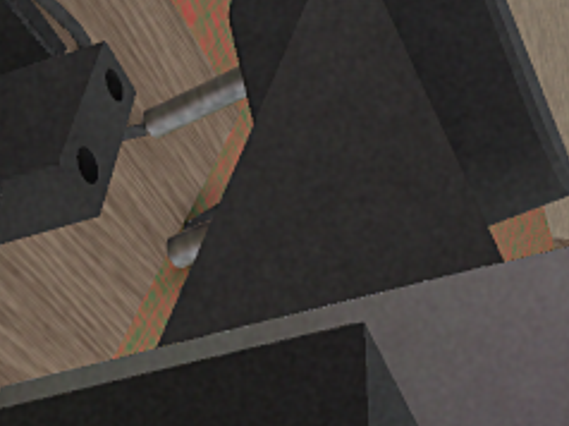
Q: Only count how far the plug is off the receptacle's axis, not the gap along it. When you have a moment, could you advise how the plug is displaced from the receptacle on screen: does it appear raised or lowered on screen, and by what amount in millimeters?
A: Lowered, 11.0 mm
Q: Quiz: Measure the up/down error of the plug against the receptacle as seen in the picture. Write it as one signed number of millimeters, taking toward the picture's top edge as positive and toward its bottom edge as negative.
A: -11.0 mm
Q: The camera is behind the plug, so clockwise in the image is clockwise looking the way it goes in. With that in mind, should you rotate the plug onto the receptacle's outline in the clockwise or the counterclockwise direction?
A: Rotate it in the clockwise direction.
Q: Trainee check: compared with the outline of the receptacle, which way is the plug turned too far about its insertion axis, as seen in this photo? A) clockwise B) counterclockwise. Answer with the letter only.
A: B
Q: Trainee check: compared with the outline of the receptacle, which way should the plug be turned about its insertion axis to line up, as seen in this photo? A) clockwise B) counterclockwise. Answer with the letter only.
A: A
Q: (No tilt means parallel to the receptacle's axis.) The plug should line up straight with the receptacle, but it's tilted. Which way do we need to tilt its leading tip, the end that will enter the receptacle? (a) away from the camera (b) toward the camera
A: b
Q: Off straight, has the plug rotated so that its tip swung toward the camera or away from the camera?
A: Away from the camera
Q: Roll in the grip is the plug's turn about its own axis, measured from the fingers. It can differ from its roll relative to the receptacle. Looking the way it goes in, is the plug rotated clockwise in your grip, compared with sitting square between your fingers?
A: No
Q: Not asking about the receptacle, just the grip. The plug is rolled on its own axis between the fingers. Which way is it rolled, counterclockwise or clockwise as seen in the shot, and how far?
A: Counterclockwise, 31°
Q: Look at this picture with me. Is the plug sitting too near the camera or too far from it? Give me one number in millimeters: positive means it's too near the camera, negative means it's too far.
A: +7.6 mm
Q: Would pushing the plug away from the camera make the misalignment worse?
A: No
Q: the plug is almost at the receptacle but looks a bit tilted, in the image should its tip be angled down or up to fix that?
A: its tip should be angled up.
